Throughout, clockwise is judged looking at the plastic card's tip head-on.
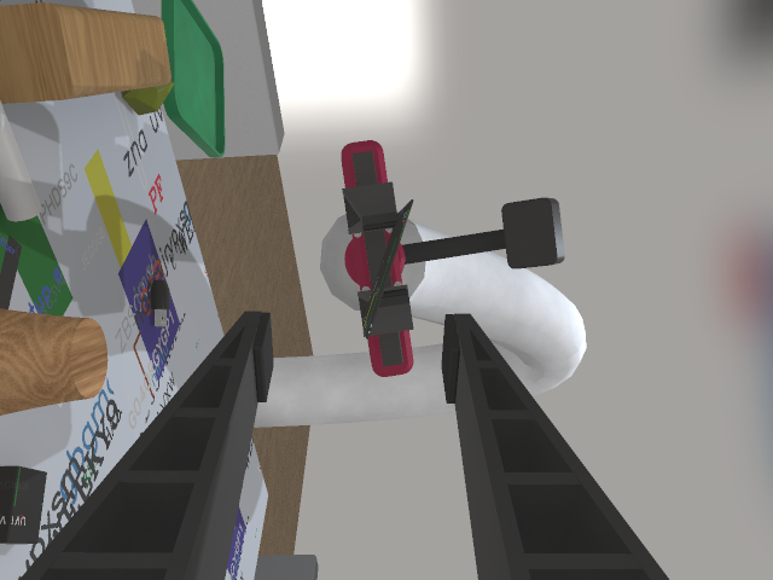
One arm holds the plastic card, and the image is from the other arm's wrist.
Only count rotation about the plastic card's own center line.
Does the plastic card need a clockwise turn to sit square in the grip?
No

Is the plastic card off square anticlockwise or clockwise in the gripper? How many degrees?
26.4° clockwise
